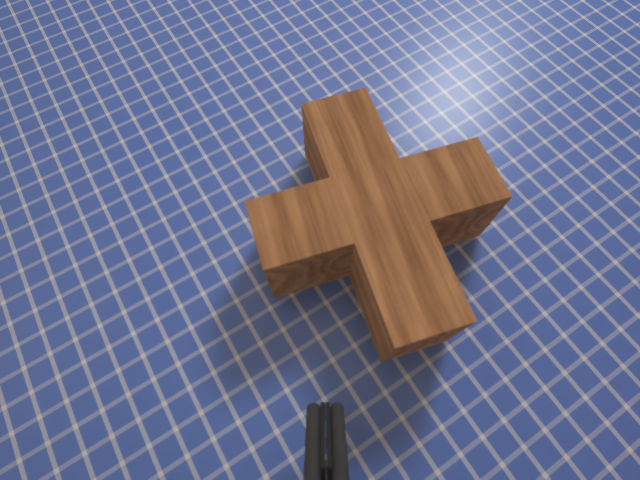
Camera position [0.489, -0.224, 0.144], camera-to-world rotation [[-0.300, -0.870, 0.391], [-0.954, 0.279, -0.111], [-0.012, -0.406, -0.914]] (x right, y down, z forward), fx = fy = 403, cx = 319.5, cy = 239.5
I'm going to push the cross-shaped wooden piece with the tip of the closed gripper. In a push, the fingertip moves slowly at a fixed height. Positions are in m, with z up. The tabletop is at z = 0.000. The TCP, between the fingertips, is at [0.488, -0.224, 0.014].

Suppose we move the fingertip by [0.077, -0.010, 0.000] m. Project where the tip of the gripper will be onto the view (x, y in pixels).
[288, 196]

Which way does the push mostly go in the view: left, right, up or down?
up

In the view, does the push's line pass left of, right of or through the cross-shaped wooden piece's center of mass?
Left of it

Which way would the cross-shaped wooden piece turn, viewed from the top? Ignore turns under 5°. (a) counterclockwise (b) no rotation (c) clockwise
c
